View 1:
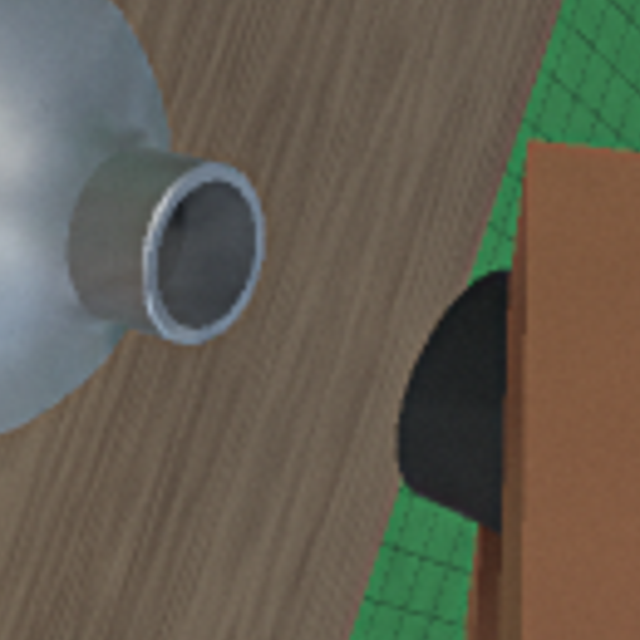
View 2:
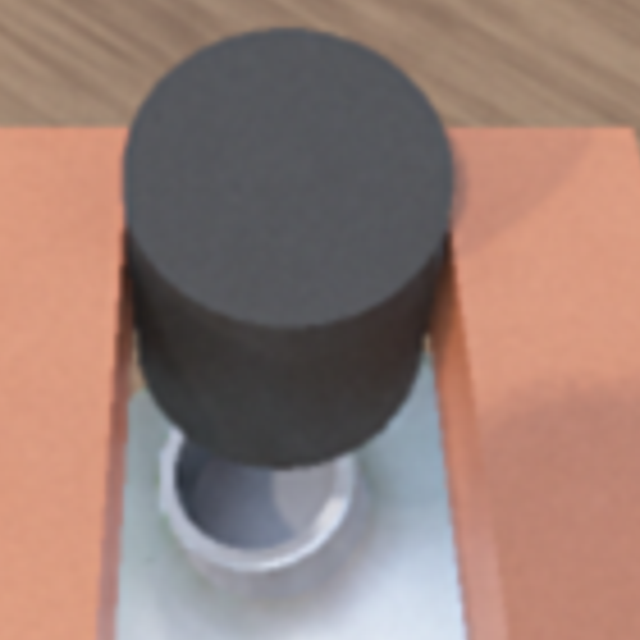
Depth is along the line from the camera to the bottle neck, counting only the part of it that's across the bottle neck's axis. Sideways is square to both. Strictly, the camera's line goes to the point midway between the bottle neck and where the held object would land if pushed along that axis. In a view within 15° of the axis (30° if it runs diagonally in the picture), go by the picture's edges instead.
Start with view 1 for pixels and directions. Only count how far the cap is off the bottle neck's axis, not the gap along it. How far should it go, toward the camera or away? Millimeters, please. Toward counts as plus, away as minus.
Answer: +4 mm
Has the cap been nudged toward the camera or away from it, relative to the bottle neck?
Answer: Away from it
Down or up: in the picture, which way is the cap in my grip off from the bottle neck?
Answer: down
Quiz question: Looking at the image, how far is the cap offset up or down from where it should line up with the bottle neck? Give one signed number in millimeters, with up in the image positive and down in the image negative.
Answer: -5 mm
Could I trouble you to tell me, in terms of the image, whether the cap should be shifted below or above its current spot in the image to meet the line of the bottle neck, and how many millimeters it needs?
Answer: Above, 5 mm
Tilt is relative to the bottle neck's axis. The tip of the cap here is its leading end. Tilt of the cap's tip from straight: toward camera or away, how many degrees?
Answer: Toward, 5°
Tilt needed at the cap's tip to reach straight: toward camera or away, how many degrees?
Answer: Away, 5°
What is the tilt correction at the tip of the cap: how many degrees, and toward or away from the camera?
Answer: 5° away from the camera
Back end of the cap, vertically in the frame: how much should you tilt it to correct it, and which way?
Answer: 8°, up
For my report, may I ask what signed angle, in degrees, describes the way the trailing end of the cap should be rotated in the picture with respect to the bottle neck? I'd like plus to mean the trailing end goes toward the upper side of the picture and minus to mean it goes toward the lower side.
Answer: +8°
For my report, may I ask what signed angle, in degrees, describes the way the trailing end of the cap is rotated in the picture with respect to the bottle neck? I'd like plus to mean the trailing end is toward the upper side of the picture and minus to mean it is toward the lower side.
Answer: -8°
